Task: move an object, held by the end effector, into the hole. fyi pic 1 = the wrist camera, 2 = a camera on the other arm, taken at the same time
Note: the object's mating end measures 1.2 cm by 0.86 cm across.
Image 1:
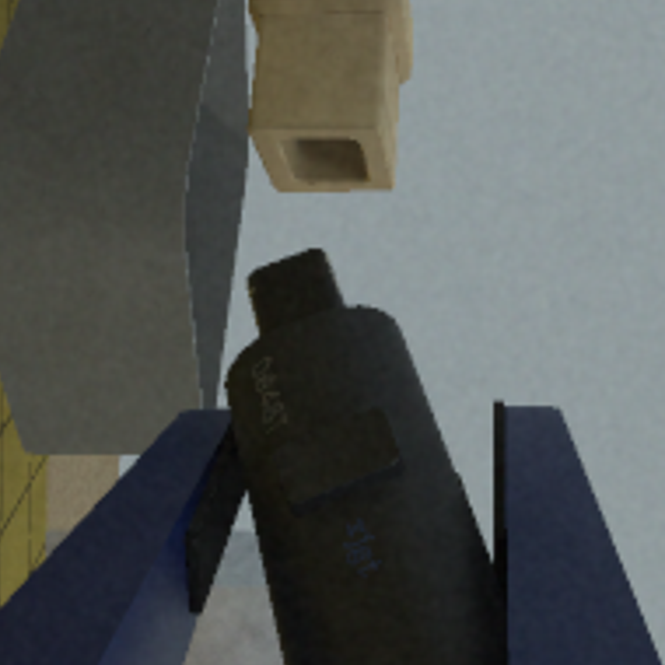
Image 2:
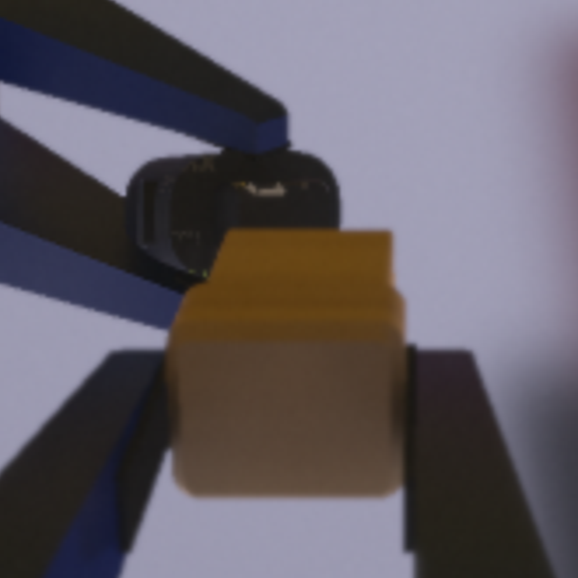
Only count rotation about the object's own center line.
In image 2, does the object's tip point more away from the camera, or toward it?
toward
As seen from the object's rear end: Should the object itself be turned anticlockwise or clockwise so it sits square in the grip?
clockwise
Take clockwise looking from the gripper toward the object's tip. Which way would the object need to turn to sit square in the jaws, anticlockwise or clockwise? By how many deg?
8° clockwise
